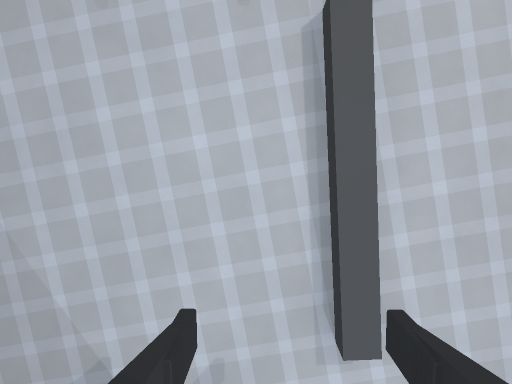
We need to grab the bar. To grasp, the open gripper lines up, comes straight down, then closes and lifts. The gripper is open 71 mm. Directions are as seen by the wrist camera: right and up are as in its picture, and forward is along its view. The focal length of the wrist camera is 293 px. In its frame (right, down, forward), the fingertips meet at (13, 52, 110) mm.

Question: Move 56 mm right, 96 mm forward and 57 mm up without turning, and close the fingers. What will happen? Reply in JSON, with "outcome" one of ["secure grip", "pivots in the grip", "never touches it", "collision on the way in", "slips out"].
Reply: {"outcome": "secure grip"}

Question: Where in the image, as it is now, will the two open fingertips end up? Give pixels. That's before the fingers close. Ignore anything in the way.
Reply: (303, 184) and (404, 184)

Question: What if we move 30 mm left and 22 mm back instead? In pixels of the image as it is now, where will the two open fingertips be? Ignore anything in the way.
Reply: (83, 362) and (317, 364)

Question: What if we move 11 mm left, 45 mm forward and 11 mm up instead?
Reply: (193, 269) and (327, 269)

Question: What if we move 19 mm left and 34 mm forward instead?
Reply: (172, 296) and (315, 297)
